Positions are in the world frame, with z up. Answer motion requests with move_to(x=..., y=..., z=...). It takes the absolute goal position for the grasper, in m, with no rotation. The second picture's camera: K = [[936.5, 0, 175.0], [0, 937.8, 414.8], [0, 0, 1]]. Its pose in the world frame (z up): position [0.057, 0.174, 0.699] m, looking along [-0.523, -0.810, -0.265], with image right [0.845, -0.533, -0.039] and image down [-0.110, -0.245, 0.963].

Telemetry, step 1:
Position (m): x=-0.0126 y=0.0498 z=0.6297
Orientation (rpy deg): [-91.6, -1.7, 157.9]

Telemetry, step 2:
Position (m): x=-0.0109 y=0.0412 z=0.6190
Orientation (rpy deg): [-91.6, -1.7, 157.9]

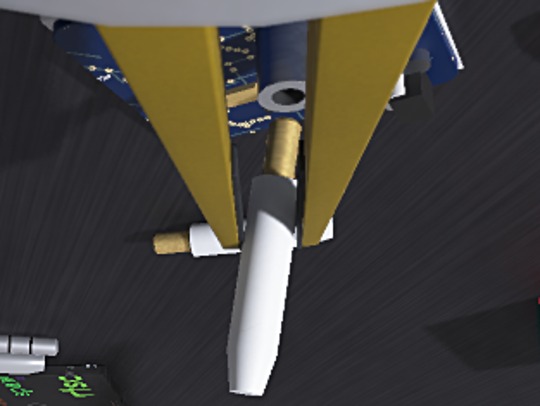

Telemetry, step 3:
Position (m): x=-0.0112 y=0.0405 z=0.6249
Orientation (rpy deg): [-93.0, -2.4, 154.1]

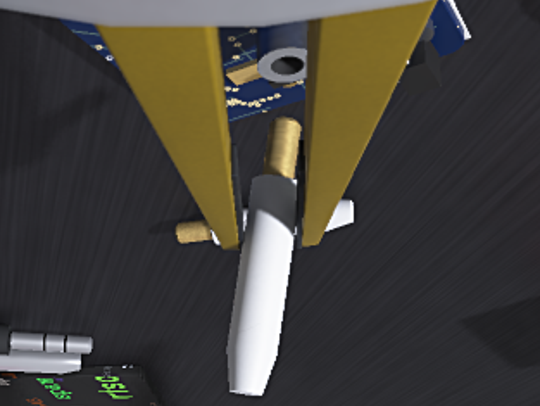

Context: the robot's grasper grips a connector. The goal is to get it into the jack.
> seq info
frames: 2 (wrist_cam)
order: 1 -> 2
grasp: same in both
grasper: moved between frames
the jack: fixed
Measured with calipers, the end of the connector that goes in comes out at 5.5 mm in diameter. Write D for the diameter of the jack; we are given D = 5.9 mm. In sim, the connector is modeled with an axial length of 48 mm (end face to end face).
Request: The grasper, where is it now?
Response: x=-0.0112 y=0.0405 z=0.6249
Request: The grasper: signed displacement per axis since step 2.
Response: x=-0.0003 y=-0.0007 z=0.0059
